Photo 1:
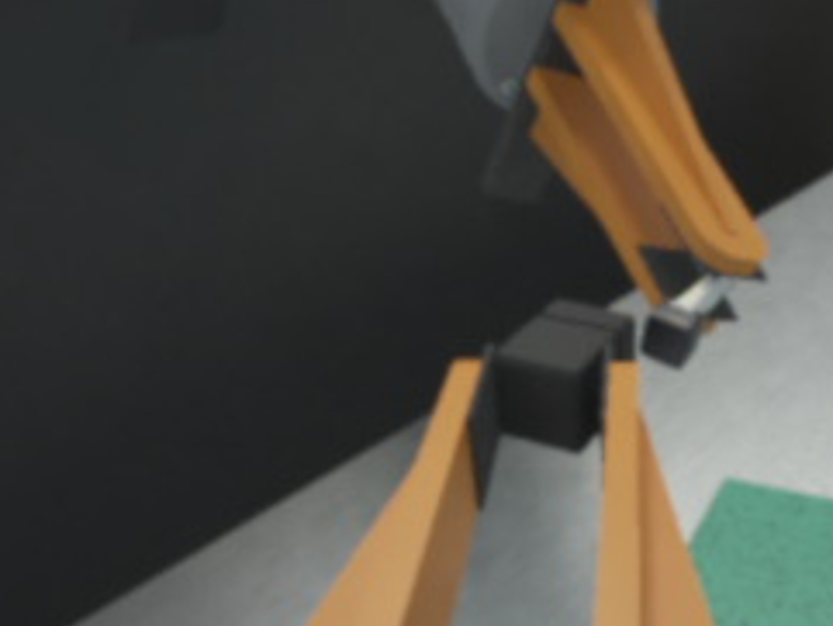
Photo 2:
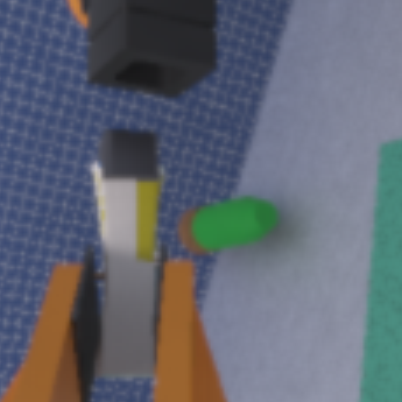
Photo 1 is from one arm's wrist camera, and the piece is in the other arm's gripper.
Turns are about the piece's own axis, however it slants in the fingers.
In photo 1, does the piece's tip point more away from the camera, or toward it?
toward

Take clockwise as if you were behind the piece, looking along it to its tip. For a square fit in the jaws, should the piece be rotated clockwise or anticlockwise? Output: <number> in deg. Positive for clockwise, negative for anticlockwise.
-15

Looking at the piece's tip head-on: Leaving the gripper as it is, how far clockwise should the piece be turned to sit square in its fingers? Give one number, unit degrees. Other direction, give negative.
15
